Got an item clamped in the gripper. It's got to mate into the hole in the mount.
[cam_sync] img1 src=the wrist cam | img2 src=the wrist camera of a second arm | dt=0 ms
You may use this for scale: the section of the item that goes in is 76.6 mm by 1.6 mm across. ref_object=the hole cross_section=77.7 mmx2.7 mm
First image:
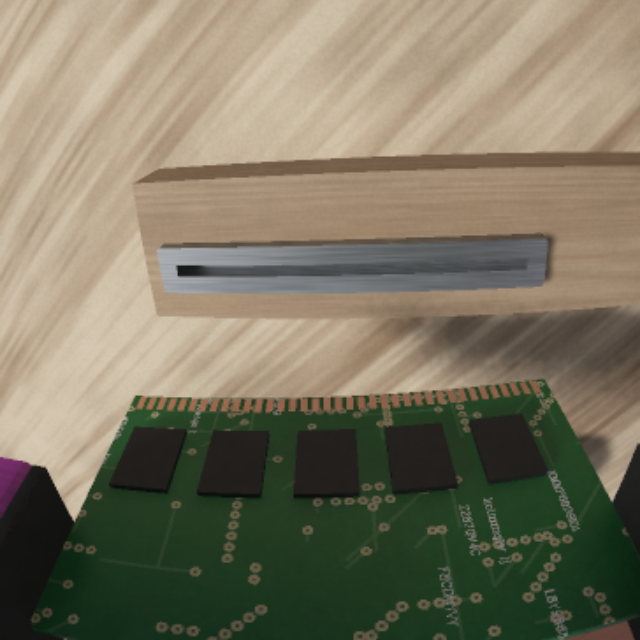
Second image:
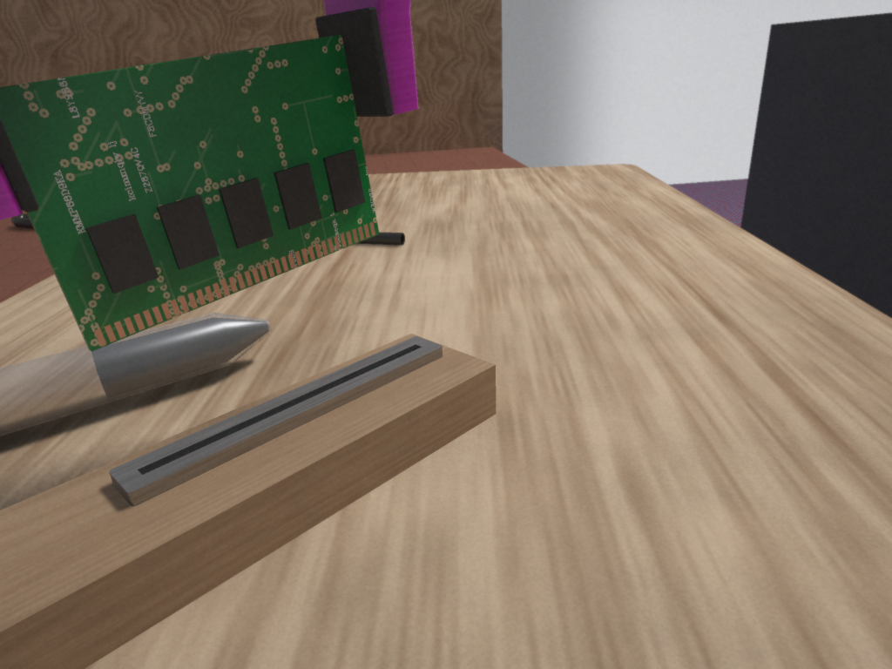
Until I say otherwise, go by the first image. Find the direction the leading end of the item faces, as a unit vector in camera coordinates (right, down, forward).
[0.04, -0.33, 0.94]

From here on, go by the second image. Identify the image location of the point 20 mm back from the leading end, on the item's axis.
(231, 202)

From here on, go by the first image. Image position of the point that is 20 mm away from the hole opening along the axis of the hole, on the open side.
(340, 315)

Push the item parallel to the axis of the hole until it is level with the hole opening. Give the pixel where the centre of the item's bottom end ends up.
(349, 326)

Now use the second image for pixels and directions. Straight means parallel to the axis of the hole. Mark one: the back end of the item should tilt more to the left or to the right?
right

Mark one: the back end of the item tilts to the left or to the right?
left

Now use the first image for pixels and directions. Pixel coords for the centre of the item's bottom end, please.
(339, 399)

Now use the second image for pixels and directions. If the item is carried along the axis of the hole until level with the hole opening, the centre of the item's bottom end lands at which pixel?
(272, 380)

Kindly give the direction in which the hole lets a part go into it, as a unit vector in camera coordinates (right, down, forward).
[0.04, 0.91, 0.40]

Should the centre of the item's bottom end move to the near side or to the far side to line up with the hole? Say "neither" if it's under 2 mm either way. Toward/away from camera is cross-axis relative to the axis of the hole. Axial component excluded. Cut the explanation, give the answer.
Near side

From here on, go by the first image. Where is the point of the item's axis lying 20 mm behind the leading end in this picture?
(342, 482)

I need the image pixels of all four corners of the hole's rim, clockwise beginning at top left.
(178, 265), (525, 258), (524, 269), (180, 276)

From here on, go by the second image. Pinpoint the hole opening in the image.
(302, 398)

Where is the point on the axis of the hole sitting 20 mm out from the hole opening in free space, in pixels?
(290, 322)

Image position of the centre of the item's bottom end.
(255, 283)

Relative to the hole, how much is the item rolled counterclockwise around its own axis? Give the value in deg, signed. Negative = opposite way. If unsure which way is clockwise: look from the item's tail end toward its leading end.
-1.0

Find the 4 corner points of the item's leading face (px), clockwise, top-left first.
(97, 346), (371, 235), (375, 236), (99, 348)

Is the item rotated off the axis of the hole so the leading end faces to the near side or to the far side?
Far side

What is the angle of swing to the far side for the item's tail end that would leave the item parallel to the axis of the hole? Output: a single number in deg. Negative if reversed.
1.7

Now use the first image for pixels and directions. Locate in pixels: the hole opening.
(348, 269)

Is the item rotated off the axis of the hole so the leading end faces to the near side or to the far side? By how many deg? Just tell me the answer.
0.3° to the near side
